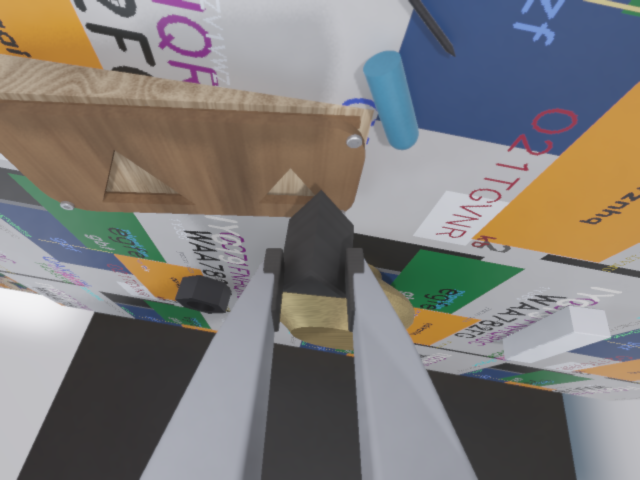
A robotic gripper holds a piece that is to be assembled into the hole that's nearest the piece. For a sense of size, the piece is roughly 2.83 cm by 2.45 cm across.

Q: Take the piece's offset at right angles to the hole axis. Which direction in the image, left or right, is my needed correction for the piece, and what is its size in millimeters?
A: Left, 13.0 mm
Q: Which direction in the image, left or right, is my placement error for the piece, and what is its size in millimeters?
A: Right, 13.0 mm
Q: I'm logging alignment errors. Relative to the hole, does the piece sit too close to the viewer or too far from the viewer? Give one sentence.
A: It sits too close to the viewer.
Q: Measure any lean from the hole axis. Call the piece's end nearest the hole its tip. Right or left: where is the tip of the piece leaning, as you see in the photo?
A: right
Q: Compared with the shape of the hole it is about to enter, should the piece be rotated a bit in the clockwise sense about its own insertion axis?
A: Yes
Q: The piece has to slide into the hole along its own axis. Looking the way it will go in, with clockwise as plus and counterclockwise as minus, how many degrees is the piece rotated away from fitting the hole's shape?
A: -3°
